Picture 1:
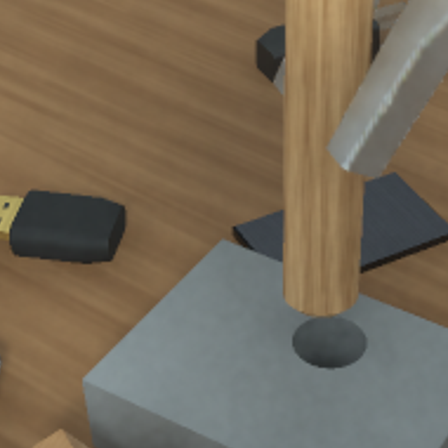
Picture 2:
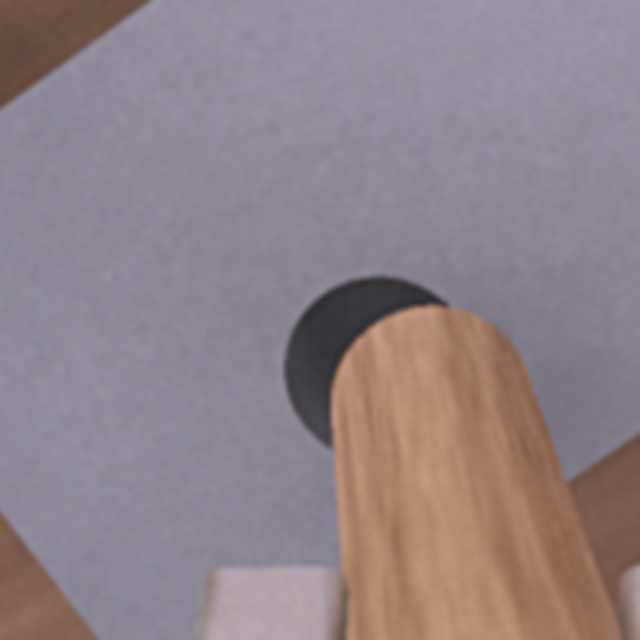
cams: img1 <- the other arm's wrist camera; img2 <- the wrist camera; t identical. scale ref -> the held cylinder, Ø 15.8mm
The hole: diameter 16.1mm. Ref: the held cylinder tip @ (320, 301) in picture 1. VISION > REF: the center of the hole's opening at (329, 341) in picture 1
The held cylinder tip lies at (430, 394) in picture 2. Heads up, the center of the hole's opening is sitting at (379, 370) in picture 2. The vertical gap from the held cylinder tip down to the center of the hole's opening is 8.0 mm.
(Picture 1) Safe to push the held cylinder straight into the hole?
No. Swing the held cylinder's tail end 7° toward the viewer, pivoting on its tip. Move the held cylinder 2.3 mm to the right and 4.0 mm toward the viewer. Then slide it straight in.
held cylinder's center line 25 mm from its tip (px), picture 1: (323, 198)
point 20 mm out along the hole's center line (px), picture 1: (332, 271)
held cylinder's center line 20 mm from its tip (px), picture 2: (449, 490)
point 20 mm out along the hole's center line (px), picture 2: (361, 443)
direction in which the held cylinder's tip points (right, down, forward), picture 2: [-0.09, -0.18, 0.98]
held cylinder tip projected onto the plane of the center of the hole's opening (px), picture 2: (434, 367)
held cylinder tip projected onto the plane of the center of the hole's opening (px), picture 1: (319, 328)
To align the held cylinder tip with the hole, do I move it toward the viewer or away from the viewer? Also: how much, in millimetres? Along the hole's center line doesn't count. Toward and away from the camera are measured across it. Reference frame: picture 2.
1.1 mm away
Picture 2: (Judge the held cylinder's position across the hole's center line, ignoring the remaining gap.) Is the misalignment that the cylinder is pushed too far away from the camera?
No
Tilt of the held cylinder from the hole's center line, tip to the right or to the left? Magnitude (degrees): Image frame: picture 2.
7° left
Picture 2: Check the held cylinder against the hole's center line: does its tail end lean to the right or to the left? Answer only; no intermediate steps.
right
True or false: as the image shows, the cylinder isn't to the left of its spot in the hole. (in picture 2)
True
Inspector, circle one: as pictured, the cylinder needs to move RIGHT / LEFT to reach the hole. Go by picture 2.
Left
